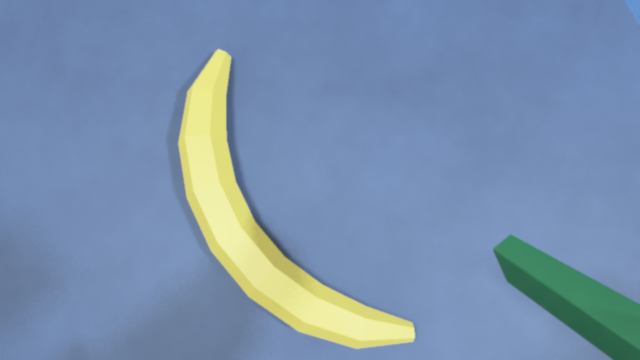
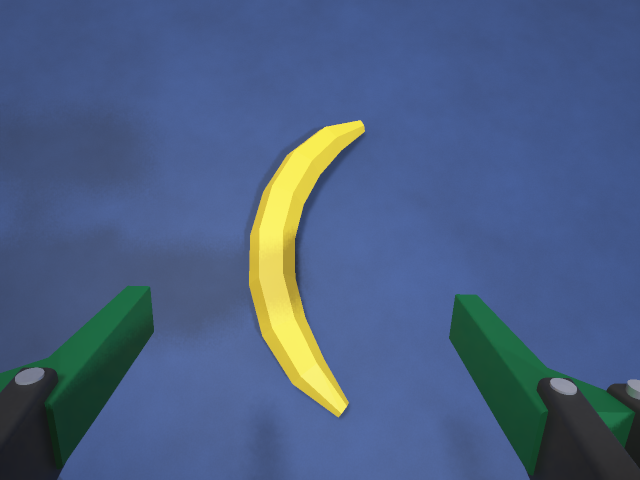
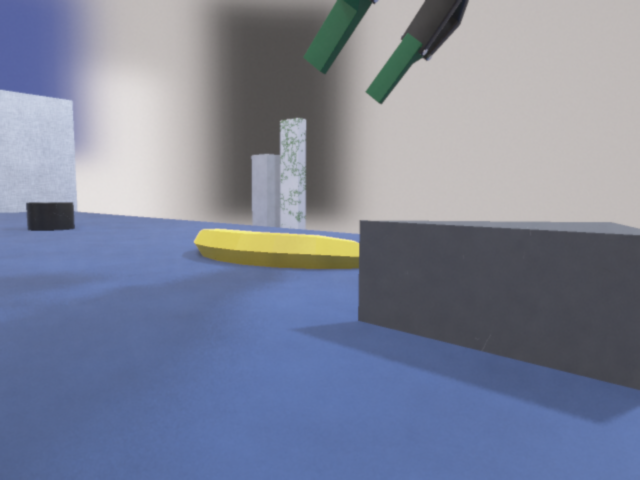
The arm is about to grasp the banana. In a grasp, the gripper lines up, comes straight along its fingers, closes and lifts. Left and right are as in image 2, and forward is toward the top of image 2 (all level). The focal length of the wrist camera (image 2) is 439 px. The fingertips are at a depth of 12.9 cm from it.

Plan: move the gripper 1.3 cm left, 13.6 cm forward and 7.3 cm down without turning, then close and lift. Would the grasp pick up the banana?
No.
